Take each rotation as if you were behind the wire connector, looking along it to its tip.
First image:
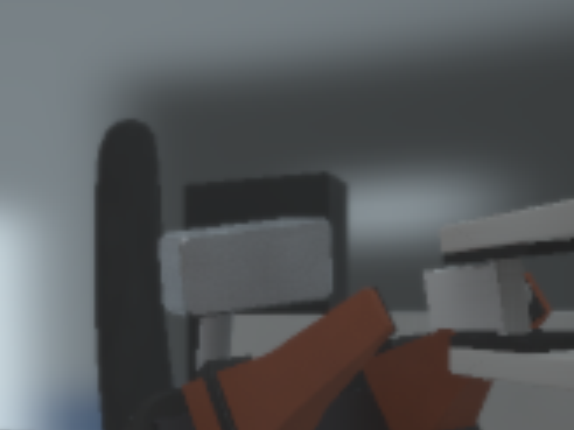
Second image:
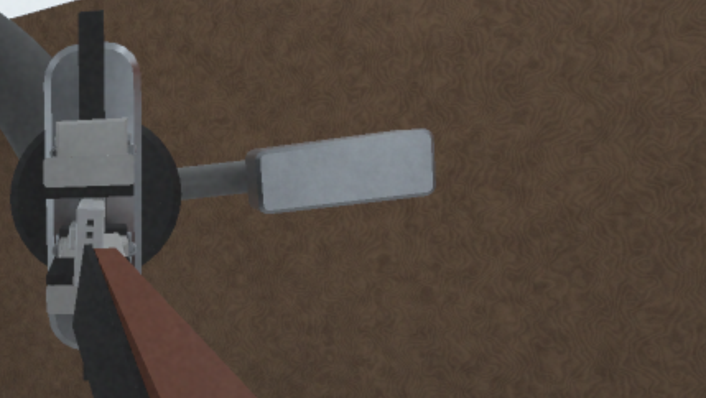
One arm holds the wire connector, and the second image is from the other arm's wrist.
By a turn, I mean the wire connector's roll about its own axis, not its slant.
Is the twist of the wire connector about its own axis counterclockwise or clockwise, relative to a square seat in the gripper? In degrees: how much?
Counterclockwise, 4°

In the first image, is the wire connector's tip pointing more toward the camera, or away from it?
Away

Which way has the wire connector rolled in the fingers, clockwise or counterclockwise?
Counterclockwise

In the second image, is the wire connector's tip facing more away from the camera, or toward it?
Toward
